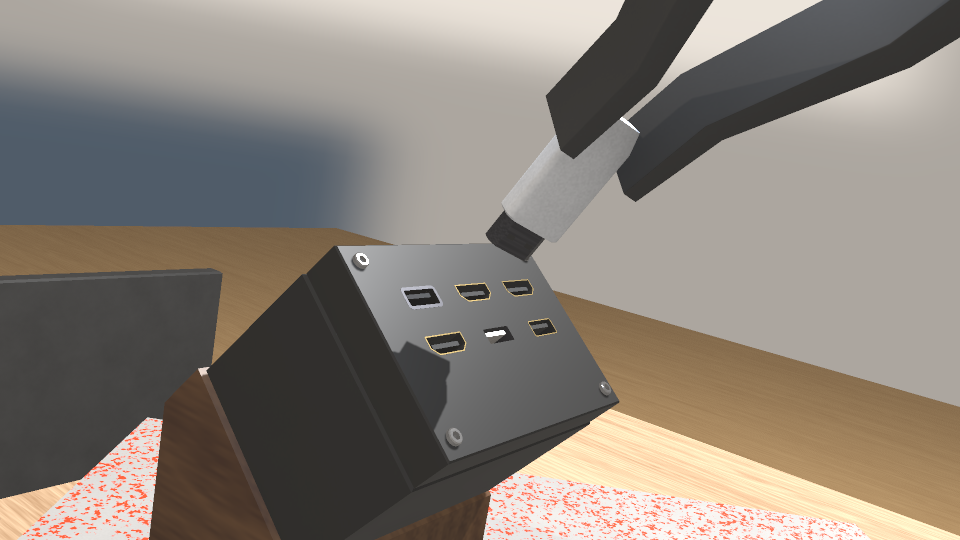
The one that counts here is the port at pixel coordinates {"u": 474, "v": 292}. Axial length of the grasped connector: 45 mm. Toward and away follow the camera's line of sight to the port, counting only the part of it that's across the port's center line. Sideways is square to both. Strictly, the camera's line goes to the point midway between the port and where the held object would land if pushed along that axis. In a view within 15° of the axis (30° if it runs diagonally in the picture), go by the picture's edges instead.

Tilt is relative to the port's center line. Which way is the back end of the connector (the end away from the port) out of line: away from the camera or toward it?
Away from the camera
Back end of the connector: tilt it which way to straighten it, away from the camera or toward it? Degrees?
Toward the camera, 11°
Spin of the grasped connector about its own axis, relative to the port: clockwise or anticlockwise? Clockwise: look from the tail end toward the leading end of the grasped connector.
Clockwise
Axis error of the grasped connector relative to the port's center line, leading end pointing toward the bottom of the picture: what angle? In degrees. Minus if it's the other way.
10
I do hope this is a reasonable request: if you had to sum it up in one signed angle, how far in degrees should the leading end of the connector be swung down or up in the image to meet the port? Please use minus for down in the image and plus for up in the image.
+10°
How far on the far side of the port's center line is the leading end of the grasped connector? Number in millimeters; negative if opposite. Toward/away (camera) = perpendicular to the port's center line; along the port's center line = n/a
-12.6
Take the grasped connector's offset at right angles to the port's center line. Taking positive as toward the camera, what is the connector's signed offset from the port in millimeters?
+12.6 mm
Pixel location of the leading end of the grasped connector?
(507,249)
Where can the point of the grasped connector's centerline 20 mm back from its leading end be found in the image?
(554,191)
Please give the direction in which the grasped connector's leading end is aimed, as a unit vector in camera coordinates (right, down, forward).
[-0.60, 0.73, 0.32]
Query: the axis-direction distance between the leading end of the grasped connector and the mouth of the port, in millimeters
23.6
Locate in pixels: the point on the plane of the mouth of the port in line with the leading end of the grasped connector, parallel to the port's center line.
(449,298)
